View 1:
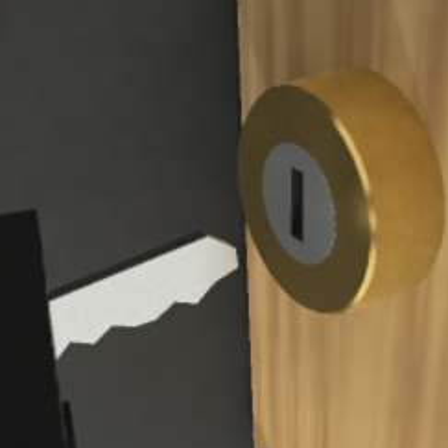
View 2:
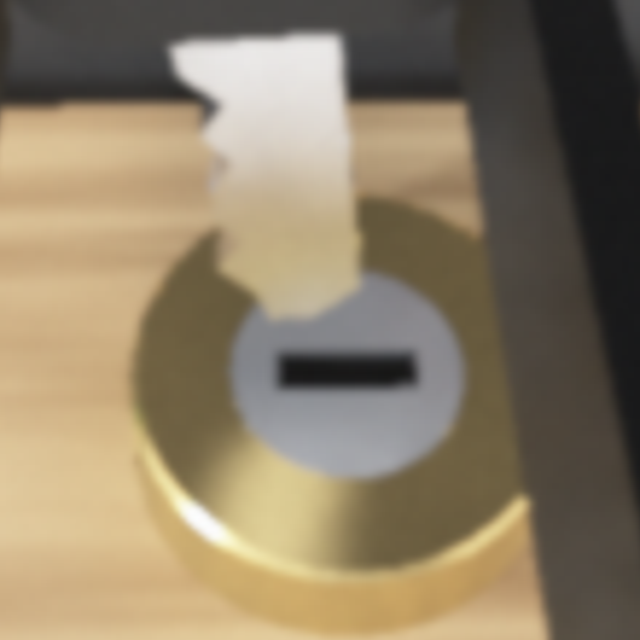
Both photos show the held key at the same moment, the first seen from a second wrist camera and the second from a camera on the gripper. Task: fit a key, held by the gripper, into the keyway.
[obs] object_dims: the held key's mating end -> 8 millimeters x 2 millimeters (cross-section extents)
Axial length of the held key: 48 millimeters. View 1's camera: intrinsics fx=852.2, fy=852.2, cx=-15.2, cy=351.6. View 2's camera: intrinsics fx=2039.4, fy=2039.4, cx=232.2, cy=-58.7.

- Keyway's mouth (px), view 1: (296, 204)
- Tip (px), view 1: (232, 254)
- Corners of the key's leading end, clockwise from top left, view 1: (226, 241), (235, 248), (238, 267), (228, 260)
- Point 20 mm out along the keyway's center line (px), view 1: (132, 256)
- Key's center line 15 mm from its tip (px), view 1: (111, 304)
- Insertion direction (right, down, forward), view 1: [0.94, -0.30, 0.13]
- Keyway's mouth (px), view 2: (346, 370)
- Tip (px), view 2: (291, 302)
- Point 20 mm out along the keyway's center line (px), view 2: (362, 183)
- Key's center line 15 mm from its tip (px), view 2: (270, 153)
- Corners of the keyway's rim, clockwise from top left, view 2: (275, 352), (416, 350), (419, 388), (276, 390)
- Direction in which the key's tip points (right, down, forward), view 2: [0.09, 0.65, 0.76]
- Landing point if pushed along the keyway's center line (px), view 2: (288, 373)
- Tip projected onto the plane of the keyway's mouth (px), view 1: (297, 233)
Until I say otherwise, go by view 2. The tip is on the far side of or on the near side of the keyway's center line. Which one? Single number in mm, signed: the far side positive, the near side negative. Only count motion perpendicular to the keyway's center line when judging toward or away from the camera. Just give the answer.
-1
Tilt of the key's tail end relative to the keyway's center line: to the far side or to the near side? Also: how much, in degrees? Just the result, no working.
1 degree to the near side
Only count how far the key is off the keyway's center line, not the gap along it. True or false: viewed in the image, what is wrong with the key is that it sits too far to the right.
False
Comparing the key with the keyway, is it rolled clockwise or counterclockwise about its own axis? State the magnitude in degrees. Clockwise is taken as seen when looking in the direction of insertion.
1 degree clockwise
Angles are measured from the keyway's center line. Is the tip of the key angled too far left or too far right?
Too far right
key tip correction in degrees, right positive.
-5
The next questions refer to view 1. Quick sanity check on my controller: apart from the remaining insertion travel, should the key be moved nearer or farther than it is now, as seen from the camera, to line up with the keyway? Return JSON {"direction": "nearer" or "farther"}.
{"direction": "nearer"}
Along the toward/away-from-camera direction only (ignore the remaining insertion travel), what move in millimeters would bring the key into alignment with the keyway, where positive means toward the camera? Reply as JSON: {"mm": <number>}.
{"mm": 2}
